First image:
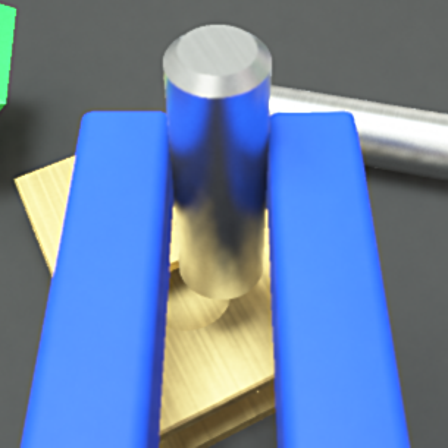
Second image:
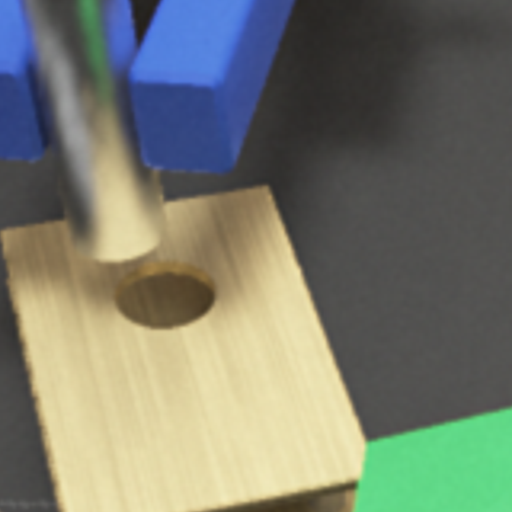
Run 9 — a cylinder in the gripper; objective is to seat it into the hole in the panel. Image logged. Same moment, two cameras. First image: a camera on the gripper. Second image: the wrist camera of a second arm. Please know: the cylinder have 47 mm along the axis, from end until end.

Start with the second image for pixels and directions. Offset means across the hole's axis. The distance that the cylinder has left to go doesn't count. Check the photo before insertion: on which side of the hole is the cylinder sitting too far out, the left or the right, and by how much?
The left, 5.5 mm
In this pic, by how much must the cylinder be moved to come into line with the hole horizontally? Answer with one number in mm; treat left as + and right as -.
-5.5 mm
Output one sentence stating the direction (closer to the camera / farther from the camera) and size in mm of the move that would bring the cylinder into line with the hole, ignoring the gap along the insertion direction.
Move it 3.3 mm closer to the camera.
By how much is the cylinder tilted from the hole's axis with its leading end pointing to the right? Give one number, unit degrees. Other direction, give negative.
+3.8
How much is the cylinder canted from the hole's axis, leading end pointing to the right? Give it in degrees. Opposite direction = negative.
+3.8
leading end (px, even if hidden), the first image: [221, 269]
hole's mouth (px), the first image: [189, 292]
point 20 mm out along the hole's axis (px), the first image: [175, 220]
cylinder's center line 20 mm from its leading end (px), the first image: [220, 189]
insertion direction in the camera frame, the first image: [0.06, 0.73, 0.68]
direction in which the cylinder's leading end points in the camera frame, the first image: [-0.01, 0.73, 0.68]
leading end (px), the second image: [120, 238]
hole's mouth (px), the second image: [165, 294]
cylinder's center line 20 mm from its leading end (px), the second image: [97, 124]
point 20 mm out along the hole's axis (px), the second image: [155, 185]
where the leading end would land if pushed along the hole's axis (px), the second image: [125, 282]
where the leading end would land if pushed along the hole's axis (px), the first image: [225, 298]
